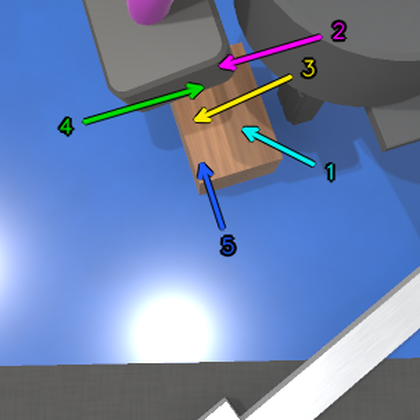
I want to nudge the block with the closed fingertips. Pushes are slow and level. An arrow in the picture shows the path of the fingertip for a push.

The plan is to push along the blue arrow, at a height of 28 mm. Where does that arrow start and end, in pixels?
From [222, 227] to [202, 165]

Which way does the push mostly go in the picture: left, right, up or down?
up

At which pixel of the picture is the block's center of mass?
[219, 120]

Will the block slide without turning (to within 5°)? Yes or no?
No
